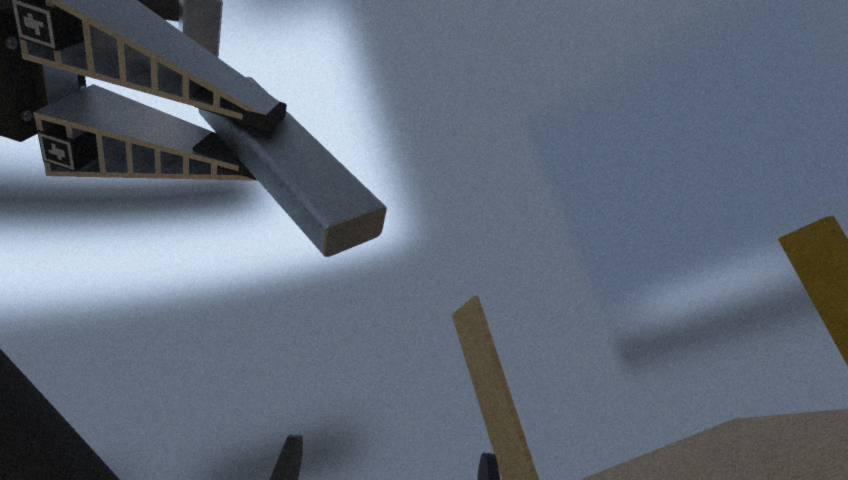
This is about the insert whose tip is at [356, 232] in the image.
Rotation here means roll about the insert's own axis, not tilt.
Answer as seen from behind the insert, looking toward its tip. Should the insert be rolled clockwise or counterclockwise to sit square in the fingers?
Counterclockwise
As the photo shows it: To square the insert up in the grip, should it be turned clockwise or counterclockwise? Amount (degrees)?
Clockwise, 7 deg
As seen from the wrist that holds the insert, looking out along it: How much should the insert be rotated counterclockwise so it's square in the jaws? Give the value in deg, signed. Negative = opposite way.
7
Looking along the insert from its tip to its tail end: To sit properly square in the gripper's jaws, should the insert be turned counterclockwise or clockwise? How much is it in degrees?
Clockwise, 7 deg
